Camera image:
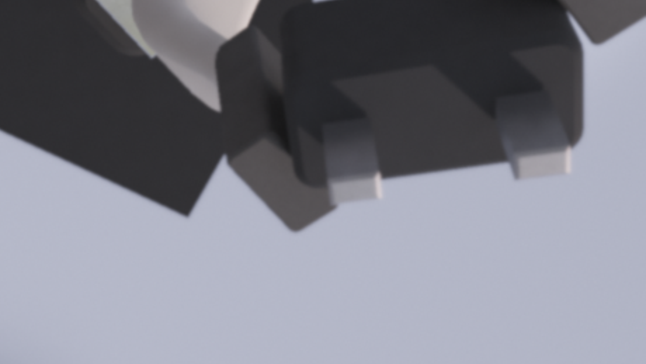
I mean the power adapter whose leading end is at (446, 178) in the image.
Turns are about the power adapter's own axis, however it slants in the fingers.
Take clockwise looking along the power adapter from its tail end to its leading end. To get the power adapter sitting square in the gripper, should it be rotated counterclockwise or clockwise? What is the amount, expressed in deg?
28° clockwise
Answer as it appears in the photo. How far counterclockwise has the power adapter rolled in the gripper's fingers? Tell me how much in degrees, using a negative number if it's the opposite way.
-28
